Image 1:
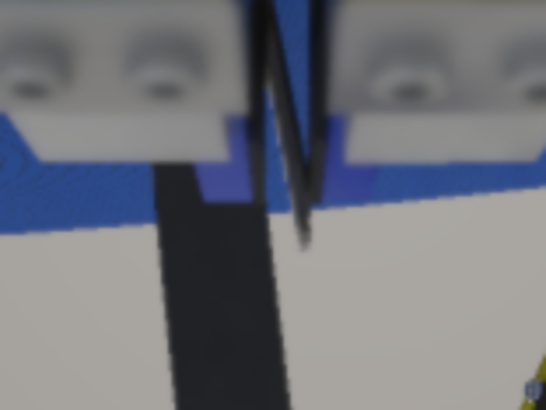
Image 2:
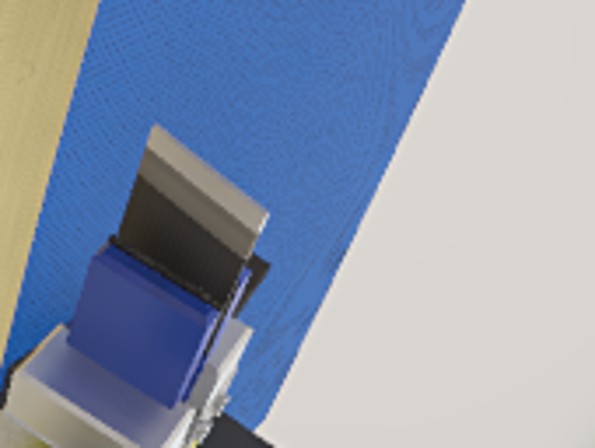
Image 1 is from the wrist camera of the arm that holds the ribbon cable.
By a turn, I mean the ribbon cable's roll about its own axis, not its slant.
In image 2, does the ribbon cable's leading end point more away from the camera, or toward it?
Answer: toward

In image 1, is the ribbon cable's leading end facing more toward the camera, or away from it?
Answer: away

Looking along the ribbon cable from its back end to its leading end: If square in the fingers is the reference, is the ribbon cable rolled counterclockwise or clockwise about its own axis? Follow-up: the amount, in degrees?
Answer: counterclockwise, 11°
